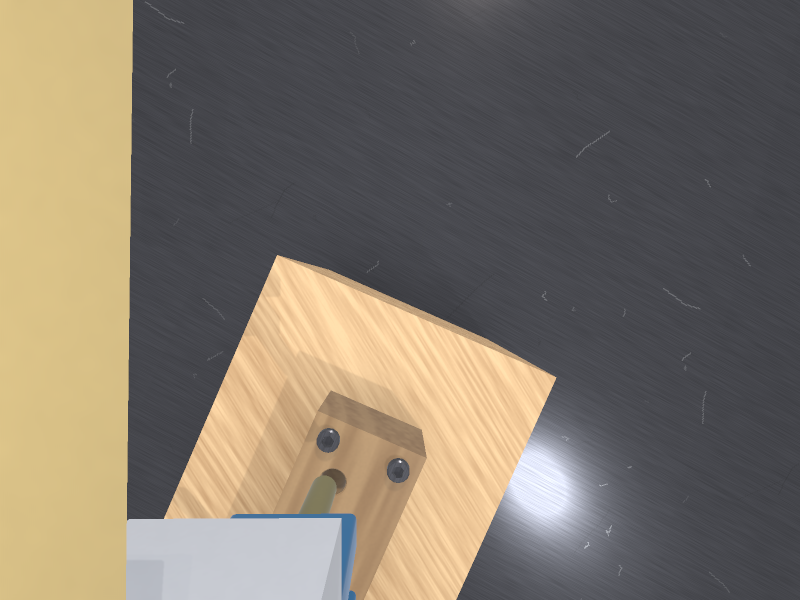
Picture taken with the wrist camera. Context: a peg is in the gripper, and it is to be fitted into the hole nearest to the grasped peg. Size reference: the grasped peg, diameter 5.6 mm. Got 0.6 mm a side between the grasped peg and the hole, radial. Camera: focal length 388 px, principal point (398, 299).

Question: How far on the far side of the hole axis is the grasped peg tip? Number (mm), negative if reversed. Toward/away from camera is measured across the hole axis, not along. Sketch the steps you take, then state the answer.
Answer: Tip at (324, 486), hole at (332, 482)
Gap along the axis ≈ 12.2 mm
Pushed straight in, it lands at (333, 462)
Its miss has a component of 19.3 px towards the camera
Scale that way ≈ 3.89 px/mm
Offset = 19.3 / 3.89 = 5.0 mm
Answer: -5.0

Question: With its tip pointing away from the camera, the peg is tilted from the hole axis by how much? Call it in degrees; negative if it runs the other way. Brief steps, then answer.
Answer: If it were straight, the peg would be seen about 29° from end-on
It's seen about 26° from end-on
Its back end leans 29 - 26 = 3° towards the camera, so its tip points away from the camera
Answer: 3
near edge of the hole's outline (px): (336, 470)
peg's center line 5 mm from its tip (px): (320, 497)
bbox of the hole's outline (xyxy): [319, 469, 345, 495]
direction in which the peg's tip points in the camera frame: [-0.01, 0.02, 1.00]
